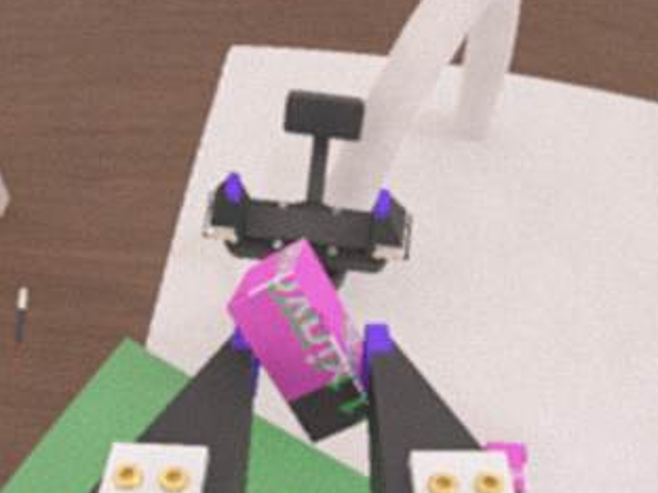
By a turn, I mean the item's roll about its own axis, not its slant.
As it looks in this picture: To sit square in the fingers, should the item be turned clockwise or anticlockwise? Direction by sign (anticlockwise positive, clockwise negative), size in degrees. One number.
-30
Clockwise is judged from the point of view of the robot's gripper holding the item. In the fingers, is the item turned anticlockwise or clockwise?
anticlockwise
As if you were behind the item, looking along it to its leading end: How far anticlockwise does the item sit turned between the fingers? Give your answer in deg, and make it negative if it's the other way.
30
